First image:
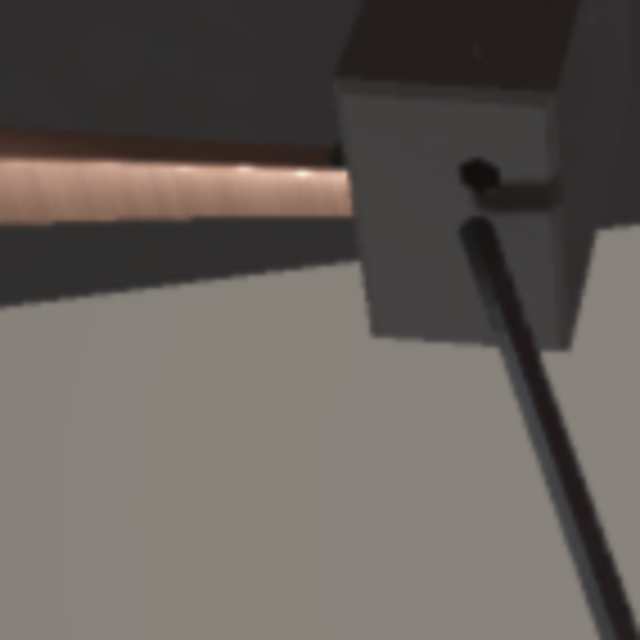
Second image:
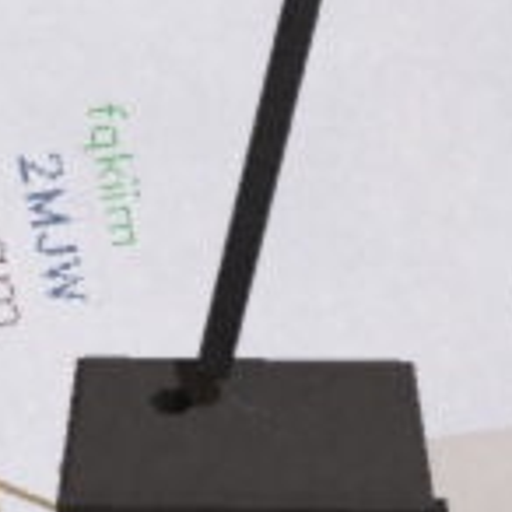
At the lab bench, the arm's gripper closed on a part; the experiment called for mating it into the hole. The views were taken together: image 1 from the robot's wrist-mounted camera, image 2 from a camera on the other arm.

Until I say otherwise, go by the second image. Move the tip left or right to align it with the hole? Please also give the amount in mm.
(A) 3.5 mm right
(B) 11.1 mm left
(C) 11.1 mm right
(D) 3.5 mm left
D

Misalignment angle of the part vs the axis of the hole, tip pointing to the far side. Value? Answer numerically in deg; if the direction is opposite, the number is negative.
-25

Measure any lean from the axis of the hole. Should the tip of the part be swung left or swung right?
It should be swung right.

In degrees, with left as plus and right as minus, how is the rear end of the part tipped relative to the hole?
-13°

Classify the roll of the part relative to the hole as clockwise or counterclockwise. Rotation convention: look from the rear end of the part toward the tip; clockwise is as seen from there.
counterclockwise

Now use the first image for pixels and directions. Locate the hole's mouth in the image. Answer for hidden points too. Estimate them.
[479, 176]

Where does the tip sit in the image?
[475, 225]

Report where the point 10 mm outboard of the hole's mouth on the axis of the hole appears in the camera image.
[459, 244]

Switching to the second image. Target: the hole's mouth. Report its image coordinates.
[171, 400]

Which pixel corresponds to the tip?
[211, 375]

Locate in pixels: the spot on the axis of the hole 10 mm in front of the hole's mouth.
[170, 305]

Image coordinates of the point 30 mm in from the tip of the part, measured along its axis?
[296, 26]

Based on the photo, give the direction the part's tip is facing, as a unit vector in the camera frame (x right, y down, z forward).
[-0.23, 0.94, 0.24]

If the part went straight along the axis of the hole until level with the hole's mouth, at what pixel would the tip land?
[211, 401]

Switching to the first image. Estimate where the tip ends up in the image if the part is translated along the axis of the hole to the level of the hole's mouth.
[480, 206]

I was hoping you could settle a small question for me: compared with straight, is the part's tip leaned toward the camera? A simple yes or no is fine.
Yes

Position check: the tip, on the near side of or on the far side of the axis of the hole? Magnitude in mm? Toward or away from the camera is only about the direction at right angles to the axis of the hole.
far side, 3.4 mm
